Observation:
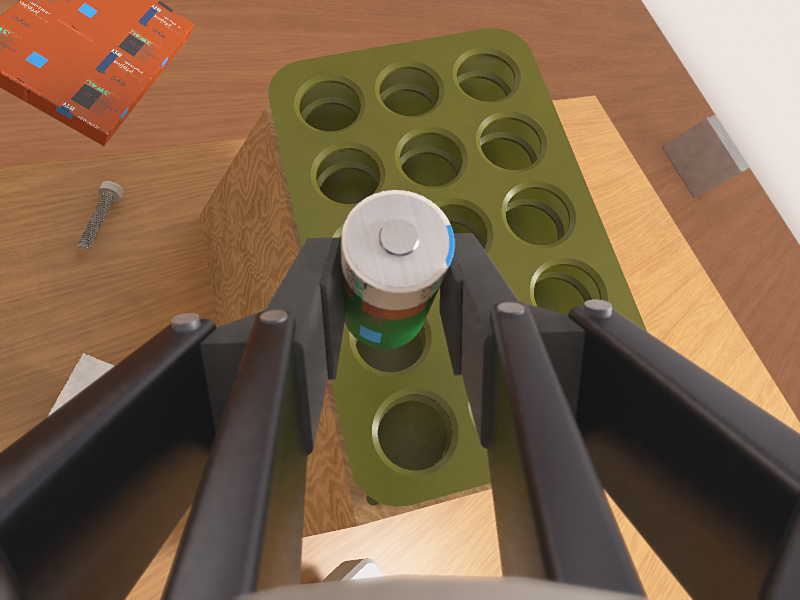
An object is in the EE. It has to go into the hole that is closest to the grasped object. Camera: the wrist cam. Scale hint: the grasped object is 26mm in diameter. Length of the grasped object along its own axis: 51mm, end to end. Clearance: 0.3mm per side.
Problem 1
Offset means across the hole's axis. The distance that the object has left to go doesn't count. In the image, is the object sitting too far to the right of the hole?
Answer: No

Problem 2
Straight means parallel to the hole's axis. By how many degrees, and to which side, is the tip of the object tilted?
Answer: 3° to the left

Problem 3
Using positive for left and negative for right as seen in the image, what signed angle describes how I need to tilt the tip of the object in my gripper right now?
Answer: -3°

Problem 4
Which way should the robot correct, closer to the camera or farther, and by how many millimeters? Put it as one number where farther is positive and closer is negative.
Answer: +1 mm
